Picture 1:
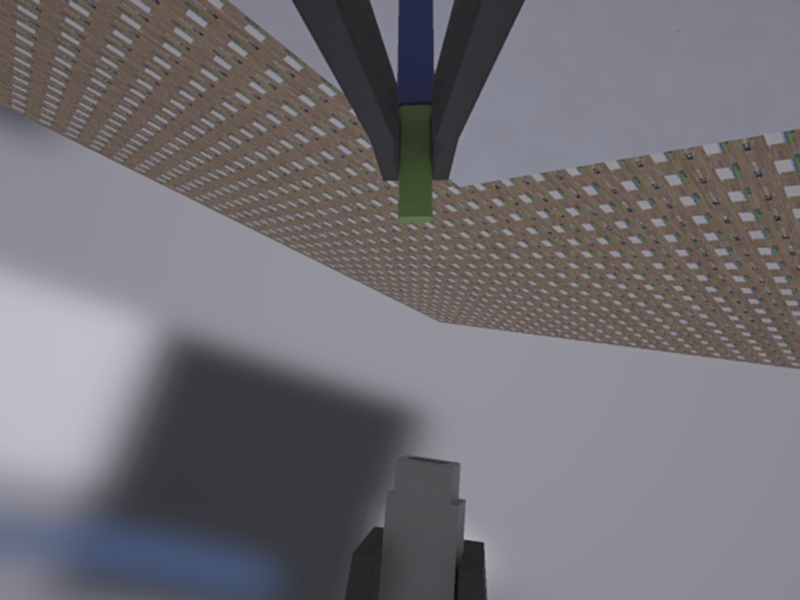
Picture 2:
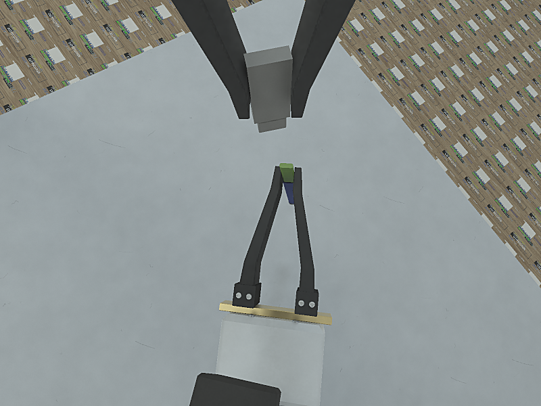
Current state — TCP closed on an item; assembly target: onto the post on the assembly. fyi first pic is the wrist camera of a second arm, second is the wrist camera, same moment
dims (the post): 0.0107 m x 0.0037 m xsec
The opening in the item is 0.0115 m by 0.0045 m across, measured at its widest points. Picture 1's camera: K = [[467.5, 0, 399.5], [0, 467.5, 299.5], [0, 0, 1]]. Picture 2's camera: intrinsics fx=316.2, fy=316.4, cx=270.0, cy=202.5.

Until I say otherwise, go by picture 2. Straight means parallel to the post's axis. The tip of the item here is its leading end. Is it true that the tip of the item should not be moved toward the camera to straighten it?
Yes
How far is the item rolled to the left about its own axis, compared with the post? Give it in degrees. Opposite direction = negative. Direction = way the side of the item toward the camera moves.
-17
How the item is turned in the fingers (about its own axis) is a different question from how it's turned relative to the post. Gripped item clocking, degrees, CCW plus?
+12°
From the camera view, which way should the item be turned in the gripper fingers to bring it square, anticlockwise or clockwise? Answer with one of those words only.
clockwise
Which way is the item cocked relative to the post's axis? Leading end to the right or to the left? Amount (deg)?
7° left
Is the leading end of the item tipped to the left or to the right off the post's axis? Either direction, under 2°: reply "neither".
Left
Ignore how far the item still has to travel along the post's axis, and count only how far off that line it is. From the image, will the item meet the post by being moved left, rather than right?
No
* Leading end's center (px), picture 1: (428, 460)
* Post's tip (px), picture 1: (415, 219)
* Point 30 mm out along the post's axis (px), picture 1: (415, 313)
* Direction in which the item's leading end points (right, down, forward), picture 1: [0.08, -0.98, 0.16]
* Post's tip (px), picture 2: (286, 165)
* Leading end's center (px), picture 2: (271, 124)
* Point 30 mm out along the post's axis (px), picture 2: (283, 151)
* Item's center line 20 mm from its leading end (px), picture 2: (270, 101)
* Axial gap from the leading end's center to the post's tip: 70 mm
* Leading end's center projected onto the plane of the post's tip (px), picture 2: (281, 164)
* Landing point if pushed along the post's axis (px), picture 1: (427, 219)
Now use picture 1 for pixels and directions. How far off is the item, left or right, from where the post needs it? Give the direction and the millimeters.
4 mm right
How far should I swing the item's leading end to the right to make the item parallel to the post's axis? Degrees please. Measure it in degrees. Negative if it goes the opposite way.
-4
